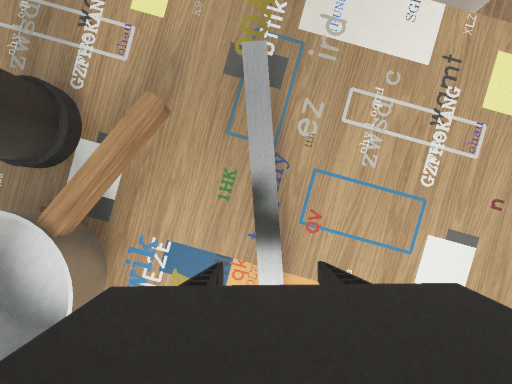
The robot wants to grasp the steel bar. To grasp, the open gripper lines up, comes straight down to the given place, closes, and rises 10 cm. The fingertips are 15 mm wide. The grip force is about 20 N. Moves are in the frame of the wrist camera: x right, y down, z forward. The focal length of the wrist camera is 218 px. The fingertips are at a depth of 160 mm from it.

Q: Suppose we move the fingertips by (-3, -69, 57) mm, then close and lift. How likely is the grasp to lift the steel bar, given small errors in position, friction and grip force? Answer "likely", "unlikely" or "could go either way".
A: could go either way

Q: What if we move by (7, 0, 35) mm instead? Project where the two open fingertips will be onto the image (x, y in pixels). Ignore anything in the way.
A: (236, 257) and (313, 257)

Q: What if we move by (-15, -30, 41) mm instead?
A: (213, 223) and (288, 222)

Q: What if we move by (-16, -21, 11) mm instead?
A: (205, 240) and (293, 239)
